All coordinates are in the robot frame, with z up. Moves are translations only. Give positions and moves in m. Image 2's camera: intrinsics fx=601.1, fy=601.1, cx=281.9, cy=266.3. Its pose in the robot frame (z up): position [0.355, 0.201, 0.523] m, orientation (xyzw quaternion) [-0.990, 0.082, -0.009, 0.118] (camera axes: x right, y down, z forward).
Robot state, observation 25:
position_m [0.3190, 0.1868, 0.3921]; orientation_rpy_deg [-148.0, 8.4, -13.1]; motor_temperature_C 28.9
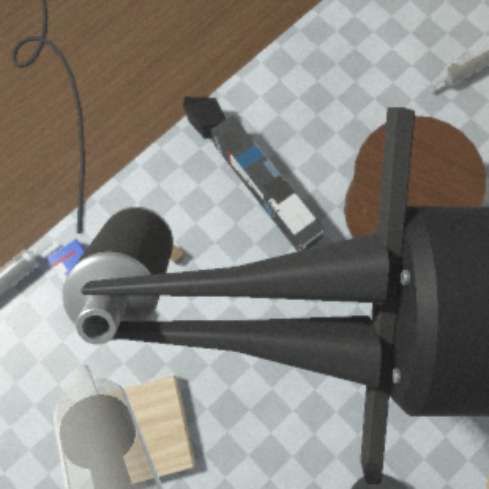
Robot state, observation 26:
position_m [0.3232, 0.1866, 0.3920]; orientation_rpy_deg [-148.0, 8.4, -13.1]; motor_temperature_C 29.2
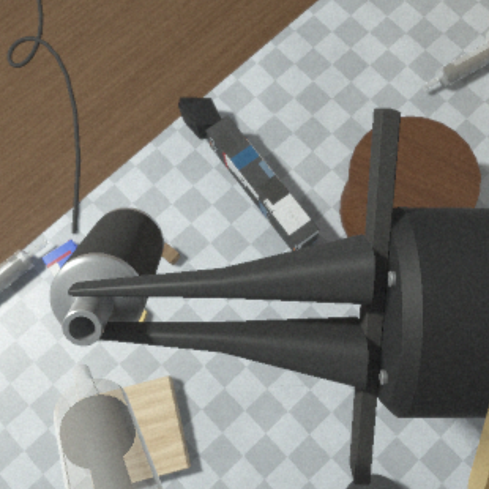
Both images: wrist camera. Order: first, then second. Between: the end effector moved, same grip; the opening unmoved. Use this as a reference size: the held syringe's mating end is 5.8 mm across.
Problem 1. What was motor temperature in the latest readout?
29.2 C
